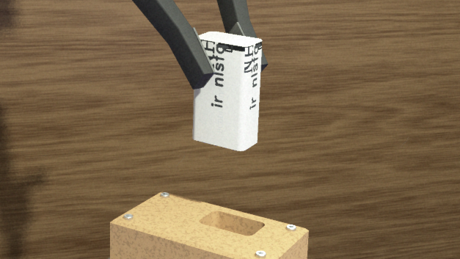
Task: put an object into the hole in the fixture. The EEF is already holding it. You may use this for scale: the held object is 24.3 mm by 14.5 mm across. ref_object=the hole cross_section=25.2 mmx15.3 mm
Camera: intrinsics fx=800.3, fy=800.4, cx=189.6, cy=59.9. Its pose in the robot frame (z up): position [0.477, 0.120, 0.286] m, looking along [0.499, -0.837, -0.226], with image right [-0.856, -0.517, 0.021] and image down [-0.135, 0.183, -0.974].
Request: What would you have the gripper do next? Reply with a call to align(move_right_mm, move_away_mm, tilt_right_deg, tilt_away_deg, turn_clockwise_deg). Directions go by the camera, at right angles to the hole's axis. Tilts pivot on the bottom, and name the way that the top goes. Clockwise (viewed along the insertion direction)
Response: align(4.1, -1.5, 0, 2, -1)

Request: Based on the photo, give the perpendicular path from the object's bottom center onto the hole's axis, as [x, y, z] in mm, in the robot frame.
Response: [-4.3, -0.6, 0.0]

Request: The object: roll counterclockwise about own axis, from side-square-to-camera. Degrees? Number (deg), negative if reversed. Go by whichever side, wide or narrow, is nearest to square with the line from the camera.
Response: -29

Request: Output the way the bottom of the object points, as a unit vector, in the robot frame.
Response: [0.02, -0.03, -1.00]

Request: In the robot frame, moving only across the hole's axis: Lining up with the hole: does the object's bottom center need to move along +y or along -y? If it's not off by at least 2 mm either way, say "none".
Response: none

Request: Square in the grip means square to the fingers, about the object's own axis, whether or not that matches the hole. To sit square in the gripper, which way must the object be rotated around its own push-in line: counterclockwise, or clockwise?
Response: It must be rotated clockwise, by 25 degrees.

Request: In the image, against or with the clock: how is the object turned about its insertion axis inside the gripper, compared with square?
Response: against the clock
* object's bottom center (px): [224, 140]
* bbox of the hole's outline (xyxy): [196, 209, 267, 237]
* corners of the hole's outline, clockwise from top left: [196, 222], [214, 209], [267, 223], [250, 237]
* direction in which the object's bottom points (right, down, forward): [-0.02, 0.96, 0.27]
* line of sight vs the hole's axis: 66 degrees

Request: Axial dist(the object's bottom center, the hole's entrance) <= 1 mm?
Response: no
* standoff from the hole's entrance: 35.3 mm
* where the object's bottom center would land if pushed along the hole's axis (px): [222, 220]
